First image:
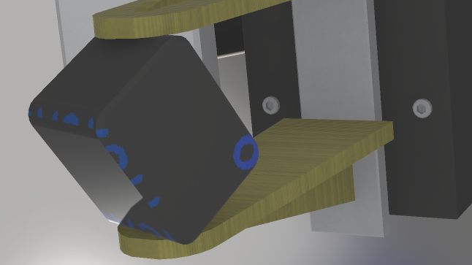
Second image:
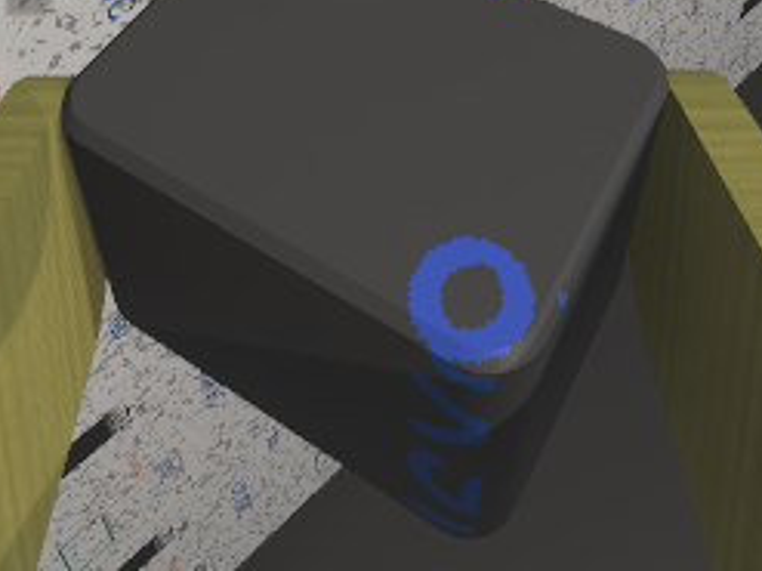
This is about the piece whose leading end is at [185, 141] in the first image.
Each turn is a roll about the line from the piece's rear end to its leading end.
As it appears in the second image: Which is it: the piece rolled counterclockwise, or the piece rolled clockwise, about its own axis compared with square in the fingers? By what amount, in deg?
clockwise, 32°
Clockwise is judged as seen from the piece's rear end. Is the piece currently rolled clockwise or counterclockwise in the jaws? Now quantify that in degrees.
clockwise, 32°
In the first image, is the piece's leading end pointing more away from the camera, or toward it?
toward
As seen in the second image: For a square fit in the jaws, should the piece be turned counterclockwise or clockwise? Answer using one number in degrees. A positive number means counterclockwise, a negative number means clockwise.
+32
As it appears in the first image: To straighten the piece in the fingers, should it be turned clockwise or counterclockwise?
clockwise
